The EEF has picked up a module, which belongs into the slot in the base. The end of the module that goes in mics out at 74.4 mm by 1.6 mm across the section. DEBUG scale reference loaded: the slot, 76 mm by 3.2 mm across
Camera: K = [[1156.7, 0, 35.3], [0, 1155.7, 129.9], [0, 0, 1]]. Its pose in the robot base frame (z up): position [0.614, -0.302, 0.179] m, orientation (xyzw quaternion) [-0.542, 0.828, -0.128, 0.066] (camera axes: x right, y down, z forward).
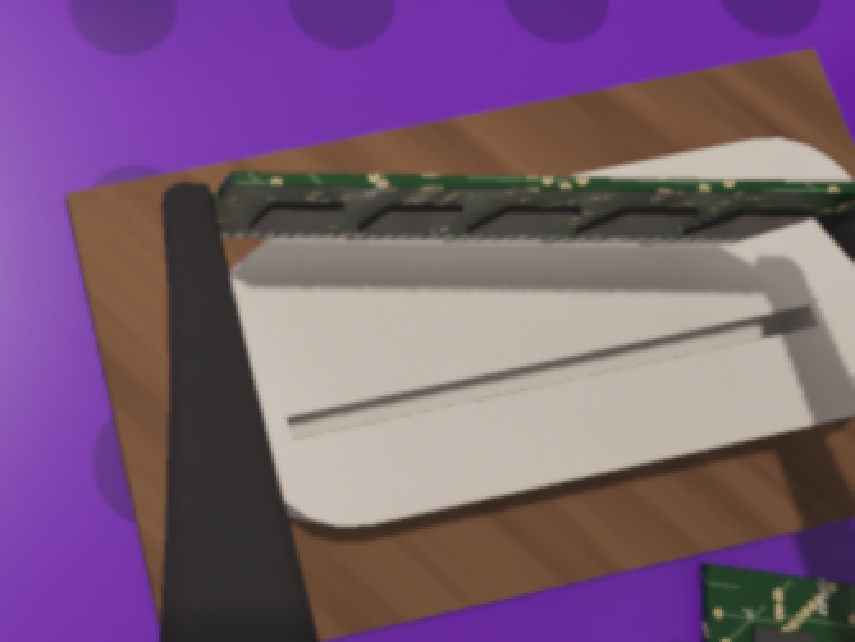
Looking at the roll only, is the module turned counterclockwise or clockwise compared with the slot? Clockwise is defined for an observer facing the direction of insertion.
Clockwise
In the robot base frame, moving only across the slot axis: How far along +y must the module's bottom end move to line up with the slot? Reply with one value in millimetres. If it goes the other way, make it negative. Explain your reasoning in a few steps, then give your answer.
Move toward the bottom of the picture ≈ 20.9 mm, along [-0.99, 0.11, 0.00]
Move to the far side ≈ 7.2 mm, along [-0.11, -0.99, 0.00]
y: 20.9 × 0.11 + 7.2 × -0.99 = -4.8 mm
Answer: -4.8
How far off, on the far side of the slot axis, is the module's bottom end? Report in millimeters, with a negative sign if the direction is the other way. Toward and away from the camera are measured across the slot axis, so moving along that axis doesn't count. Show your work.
Leading end at (460, 235), slot at (556, 371)
Gap along the axis ≈ 4.6 mm
Pushed straight in, it lands at (448, 242)
Its miss has a component of 49.6 px to the near side
Scale that way ≈ 6.92 px/mm
Offset = 49.6 / 6.92 = 7.2 mm
Answer: -7.2
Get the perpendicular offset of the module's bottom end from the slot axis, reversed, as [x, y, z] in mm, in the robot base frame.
[-21.5, -4.9, 0.0]
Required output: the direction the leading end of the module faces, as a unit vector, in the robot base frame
[0.00, 0.00, -1.00]
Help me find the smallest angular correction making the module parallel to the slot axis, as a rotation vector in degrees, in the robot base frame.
[0, 0, 0]
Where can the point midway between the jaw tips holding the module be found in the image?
(511, 197)
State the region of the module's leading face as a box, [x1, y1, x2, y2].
[199, 226, 719, 244]
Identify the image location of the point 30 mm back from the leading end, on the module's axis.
(563, 183)
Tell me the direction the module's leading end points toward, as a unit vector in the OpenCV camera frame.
[-0.03, 0.28, 0.96]
